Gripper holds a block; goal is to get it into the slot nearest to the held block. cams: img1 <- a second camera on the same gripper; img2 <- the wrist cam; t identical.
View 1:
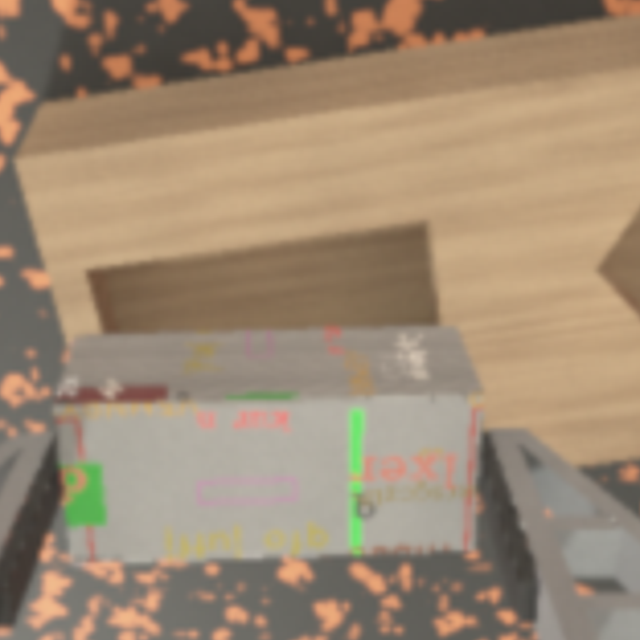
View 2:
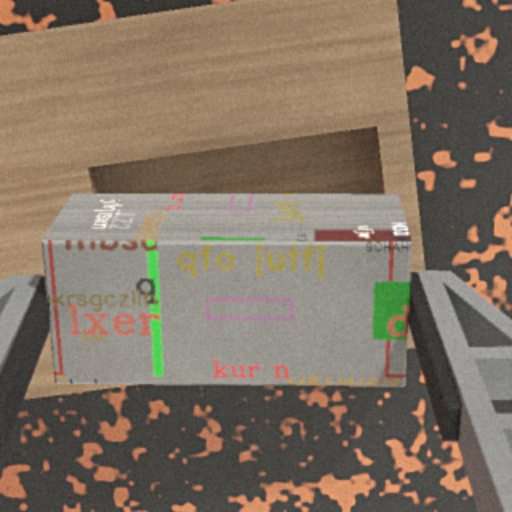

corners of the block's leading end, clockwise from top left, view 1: (74, 334), (455, 324), (448, 467), (90, 479)
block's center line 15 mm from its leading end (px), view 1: (271, 459)
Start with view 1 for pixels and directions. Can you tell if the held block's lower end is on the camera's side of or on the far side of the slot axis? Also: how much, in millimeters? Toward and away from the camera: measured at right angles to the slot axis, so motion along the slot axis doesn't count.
1 mm to the camera's side
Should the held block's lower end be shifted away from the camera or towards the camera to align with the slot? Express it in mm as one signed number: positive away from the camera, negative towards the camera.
+1
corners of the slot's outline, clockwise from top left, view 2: (87, 167), (377, 126), (392, 256), (112, 294)
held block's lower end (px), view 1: (268, 403)
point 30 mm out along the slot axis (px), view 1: (270, 425)
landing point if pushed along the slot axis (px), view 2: (242, 218)
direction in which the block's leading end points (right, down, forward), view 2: [0.03, -0.38, 0.92]
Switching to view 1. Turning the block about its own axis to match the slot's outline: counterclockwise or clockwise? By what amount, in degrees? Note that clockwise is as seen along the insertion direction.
8 degrees counterclockwise
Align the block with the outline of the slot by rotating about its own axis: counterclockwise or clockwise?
counterclockwise
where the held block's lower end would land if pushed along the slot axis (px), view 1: (268, 309)
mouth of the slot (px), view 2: (241, 212)
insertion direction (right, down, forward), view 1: [-0.04, -0.55, 0.84]
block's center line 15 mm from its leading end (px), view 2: (230, 299)
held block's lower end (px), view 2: (236, 259)
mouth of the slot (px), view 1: (269, 316)
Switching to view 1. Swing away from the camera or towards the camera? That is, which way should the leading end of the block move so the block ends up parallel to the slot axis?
towards
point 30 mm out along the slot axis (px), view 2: (234, 259)
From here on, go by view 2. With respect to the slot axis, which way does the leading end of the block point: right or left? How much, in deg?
1 degree right
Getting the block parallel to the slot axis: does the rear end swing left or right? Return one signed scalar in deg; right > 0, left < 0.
+1
